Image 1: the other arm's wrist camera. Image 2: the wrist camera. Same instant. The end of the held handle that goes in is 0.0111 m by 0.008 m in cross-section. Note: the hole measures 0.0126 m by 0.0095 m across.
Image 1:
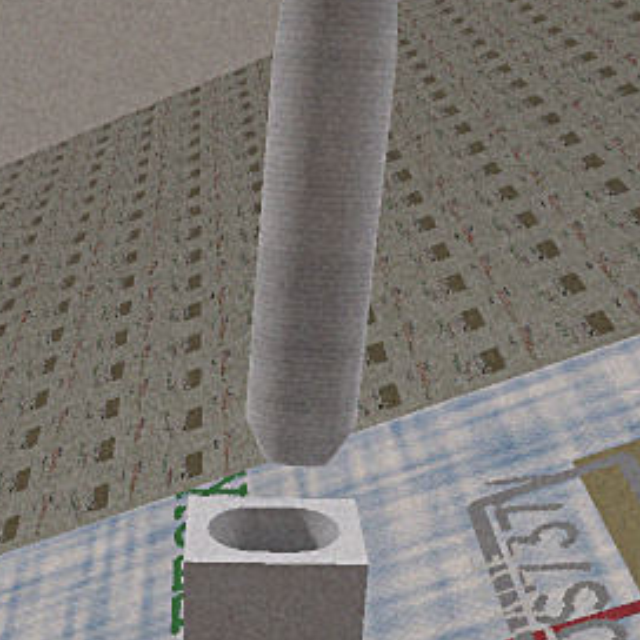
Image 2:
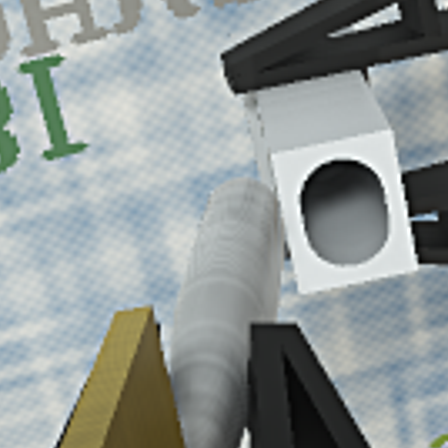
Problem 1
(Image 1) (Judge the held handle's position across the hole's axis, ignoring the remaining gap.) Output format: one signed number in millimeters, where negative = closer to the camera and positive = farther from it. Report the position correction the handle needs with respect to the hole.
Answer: -10.7

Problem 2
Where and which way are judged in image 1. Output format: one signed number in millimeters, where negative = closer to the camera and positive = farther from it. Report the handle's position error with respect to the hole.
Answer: 10.7

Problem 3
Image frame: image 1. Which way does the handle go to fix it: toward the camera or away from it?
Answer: Toward the camera, 10.7 mm.

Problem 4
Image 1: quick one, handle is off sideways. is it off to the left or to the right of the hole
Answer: to the right

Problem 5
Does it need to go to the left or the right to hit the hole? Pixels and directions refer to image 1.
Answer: left

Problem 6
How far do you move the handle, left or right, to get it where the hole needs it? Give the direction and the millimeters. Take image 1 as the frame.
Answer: 2.0 mm left

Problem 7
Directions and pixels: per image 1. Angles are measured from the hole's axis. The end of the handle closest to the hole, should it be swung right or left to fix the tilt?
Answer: It should be swung right.

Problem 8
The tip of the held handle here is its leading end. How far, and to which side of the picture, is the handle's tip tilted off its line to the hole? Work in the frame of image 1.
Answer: 2° to the left

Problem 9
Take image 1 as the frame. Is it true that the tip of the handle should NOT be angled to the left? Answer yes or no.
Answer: yes

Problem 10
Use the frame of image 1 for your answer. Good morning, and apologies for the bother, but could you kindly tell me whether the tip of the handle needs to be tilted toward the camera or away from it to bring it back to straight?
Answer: Away

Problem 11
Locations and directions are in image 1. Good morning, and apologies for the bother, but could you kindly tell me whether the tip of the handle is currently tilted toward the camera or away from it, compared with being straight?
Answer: Toward

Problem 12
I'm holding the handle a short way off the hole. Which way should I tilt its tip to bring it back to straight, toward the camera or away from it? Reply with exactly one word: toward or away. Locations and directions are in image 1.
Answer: away
